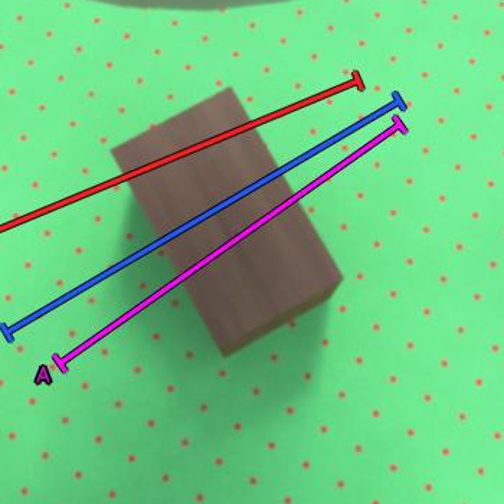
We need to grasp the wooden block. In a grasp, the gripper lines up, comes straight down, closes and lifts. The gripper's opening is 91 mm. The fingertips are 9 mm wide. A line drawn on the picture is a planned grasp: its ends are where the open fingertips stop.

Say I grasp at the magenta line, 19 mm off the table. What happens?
It's held firmly, and lifts cleanly.
